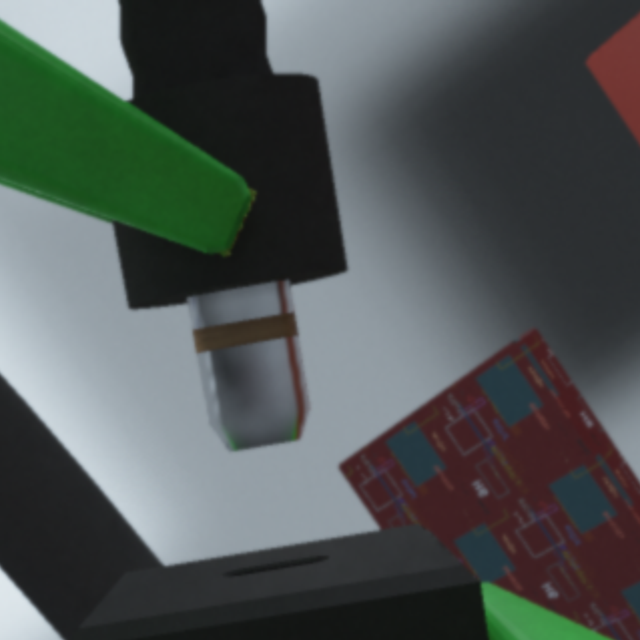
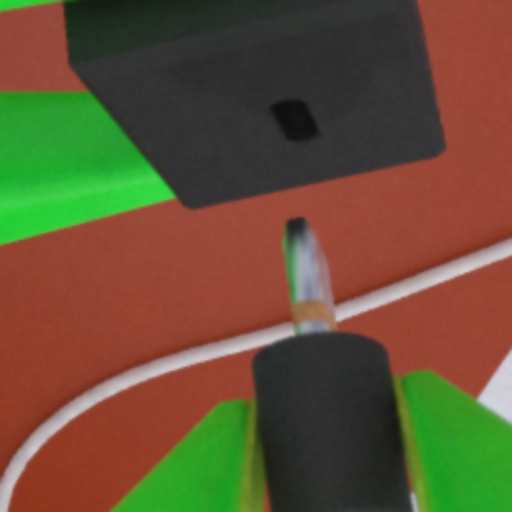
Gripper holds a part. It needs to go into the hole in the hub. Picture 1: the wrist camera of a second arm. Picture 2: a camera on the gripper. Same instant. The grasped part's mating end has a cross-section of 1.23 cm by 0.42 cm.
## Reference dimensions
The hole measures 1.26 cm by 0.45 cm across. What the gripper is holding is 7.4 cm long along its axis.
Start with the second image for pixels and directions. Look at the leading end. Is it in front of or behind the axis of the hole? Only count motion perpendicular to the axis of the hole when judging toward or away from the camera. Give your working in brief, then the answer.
The second image: leading end at [301, 230], hole at [295, 123]
The first image: leading end at [264, 445], hole at [275, 566]
Let g be the gap along the axis, d the offset away from the second image's camera, and s the offset to the right in the second image
s ≈ -1.2 mm
In the second image it looks 13.8 mm out along the axis: 0.88 g + 0.47 d = 13.8
In the first image it looks 1.2 mm across the axis (right is positive): 0.98 d + 0.19 s = 1.2
Solving: g = 14.9 mm, d = 1.5 mm
Final answer: Behind
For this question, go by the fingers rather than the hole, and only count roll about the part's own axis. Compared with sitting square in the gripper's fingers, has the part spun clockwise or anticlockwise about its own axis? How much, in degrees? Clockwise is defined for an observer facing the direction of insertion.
7 degrees anticlockwise
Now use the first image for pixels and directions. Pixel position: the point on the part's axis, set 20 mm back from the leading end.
[235, 276]
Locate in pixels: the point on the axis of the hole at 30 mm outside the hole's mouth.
[233, 320]
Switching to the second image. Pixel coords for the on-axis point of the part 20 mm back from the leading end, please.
[322, 374]
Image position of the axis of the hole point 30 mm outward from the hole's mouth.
[326, 333]
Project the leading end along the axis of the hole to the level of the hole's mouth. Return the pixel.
[286, 129]
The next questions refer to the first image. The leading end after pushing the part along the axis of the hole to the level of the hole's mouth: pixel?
[285, 566]
